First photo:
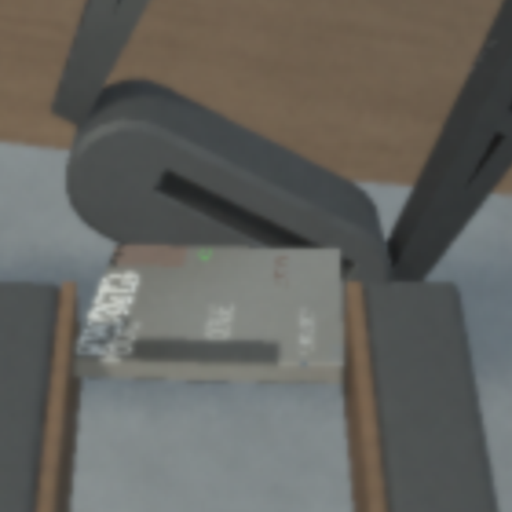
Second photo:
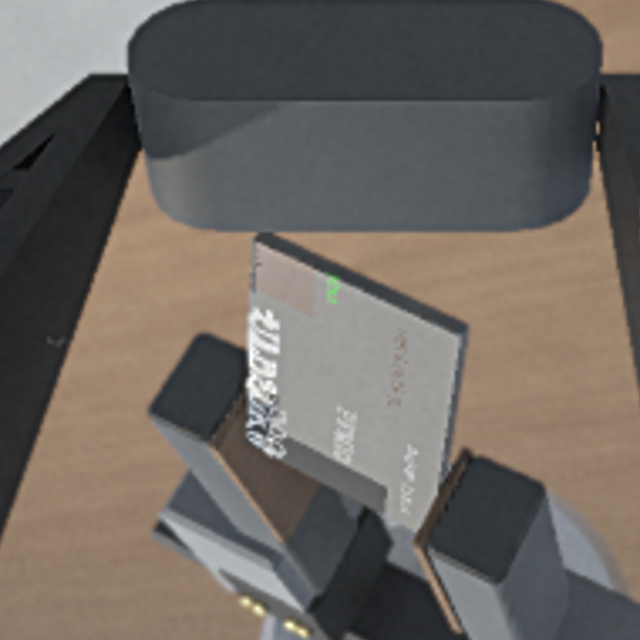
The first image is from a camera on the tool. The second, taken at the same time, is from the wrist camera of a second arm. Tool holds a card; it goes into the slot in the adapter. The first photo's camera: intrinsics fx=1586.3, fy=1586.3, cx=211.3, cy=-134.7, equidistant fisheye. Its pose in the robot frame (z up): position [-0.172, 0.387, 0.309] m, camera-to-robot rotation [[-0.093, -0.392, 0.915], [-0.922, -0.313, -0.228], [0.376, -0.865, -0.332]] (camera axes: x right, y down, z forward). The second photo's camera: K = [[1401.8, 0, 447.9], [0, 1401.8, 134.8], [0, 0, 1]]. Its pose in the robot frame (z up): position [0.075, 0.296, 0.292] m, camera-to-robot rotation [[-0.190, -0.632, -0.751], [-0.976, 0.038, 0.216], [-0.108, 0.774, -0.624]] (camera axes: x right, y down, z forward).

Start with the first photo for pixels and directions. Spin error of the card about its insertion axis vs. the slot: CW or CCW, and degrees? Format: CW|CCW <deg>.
CCW 29
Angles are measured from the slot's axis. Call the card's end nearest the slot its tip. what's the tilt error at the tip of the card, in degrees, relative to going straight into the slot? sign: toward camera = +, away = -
-5°
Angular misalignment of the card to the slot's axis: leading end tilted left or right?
Right
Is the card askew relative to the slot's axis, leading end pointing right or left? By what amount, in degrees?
Right, 3 degrees
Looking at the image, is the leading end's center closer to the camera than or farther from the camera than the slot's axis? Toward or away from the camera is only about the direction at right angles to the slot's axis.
Closer
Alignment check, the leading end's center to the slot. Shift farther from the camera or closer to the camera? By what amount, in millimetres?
Farther, 1.9 mm
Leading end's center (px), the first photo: (227, 255)
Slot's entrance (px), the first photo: (256, 229)
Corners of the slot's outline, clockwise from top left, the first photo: (167, 172), (355, 266), (343, 284), (156, 191)
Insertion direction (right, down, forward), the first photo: [0.00, -0.17, 0.98]
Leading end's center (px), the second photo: (358, 279)
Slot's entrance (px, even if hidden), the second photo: (395, 196)
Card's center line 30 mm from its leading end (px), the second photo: (342, 473)
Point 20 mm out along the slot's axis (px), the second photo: (400, 338)
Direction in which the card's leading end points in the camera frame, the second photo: [0.10, -0.78, -0.61]
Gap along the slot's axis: 11.3 mm
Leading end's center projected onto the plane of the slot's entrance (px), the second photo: (353, 195)
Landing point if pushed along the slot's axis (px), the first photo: (226, 215)
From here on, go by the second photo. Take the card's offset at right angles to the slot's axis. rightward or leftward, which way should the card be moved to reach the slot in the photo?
rightward
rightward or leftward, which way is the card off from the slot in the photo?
leftward
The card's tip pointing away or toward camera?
away
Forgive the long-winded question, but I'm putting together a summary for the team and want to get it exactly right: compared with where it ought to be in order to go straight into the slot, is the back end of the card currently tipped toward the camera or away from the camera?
Toward
